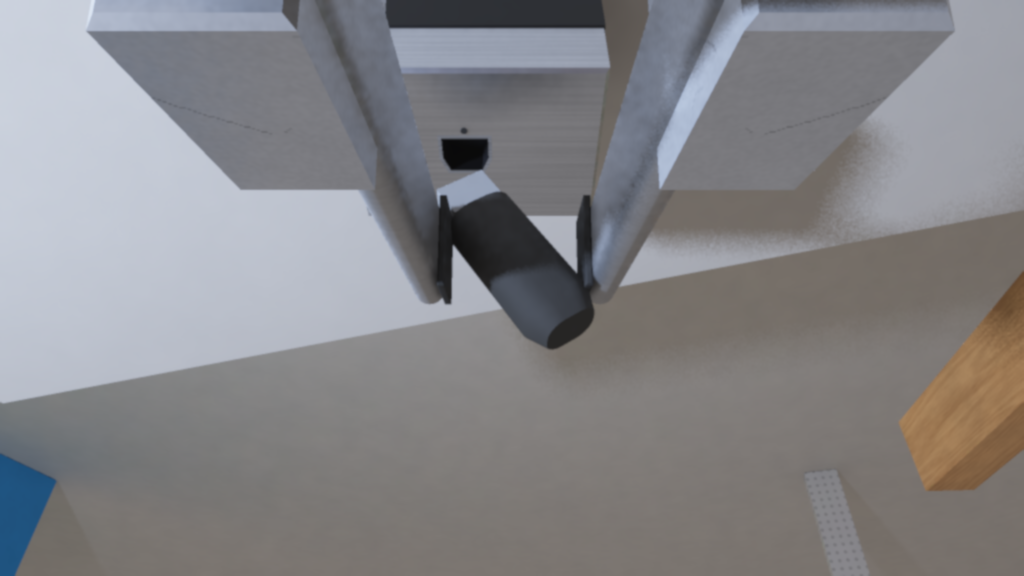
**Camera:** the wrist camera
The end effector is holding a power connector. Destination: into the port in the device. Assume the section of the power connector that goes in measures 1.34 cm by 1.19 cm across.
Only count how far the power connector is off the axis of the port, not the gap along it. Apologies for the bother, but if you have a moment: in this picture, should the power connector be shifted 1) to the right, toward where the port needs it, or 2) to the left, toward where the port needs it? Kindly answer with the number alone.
1
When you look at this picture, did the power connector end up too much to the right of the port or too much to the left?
left
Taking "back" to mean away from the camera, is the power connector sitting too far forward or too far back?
too far forward
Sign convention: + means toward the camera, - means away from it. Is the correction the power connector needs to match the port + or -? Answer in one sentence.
The correction is -.
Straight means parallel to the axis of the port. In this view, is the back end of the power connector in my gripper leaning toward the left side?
No
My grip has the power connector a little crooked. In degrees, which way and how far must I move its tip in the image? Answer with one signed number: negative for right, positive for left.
-33°
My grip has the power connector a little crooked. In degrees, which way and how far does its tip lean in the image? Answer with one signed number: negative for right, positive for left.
33°
